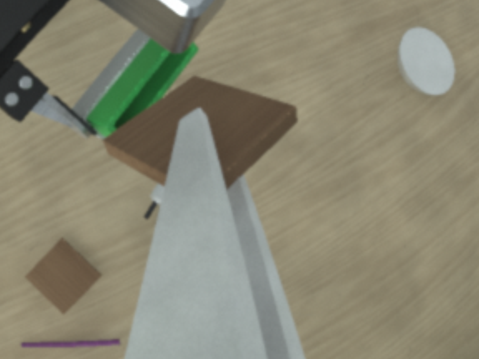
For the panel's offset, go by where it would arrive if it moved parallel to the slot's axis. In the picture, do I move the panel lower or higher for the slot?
Move it higher in the picture.
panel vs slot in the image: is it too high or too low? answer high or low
low
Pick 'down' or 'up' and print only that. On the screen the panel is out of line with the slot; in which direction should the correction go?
up
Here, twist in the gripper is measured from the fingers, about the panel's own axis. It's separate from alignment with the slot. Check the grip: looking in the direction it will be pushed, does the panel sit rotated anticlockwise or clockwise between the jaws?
It sits rotated clockwise between the jaws.
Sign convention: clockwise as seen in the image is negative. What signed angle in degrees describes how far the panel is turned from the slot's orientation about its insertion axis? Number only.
-21
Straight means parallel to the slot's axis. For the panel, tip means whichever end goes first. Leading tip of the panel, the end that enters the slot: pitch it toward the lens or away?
Away
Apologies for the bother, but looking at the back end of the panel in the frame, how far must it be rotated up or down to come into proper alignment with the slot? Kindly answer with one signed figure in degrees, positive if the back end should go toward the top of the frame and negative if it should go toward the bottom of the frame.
+6°
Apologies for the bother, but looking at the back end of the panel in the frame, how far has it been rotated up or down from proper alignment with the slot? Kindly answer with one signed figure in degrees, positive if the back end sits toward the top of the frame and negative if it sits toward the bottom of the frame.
-6°
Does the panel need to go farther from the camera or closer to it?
Farther from the camera, by 6 mm.
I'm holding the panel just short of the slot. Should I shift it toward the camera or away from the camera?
I should shift it away from the camera.
